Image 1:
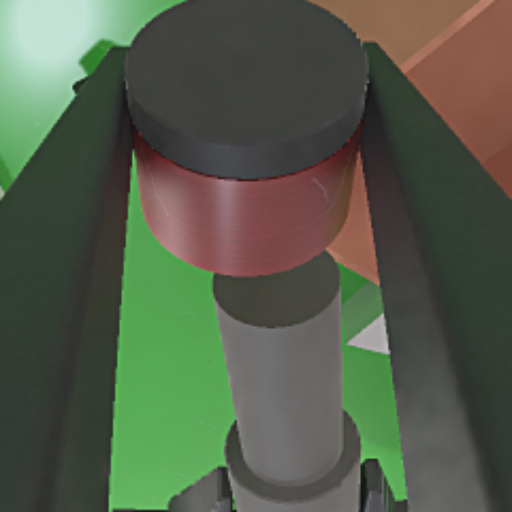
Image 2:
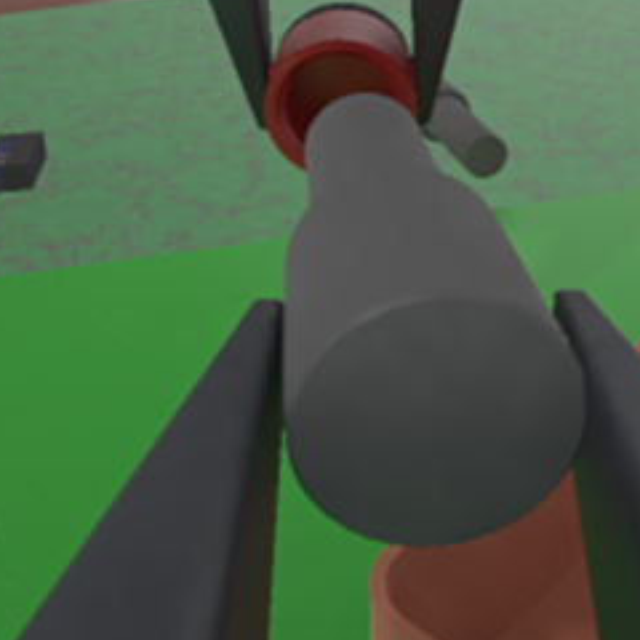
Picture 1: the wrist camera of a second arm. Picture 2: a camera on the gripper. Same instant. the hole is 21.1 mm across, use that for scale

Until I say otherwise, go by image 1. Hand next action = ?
Tilt the held shaft's back end 6° to the left and 8° away from the viewer, pivoting on its tip. Shift the held shaft 4.9 mm to the left and 0.8 mm away from the viewer. Then slide it straight in.

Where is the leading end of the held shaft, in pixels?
[276, 279]

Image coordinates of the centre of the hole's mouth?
[245, 191]

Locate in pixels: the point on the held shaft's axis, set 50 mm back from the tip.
[292, 442]

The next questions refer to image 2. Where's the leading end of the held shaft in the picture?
[364, 150]

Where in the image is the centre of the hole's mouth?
[340, 111]

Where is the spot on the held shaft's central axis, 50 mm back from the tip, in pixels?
[396, 268]

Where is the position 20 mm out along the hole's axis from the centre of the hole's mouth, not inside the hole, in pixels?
[336, 157]

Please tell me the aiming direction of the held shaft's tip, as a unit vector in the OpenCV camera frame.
[-0.08, -0.33, 0.94]

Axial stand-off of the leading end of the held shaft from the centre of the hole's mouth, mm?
20.0 mm

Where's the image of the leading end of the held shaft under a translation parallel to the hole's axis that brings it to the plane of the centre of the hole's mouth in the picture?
[365, 105]

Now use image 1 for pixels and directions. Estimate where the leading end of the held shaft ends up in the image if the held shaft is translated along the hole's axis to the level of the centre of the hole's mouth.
[281, 196]
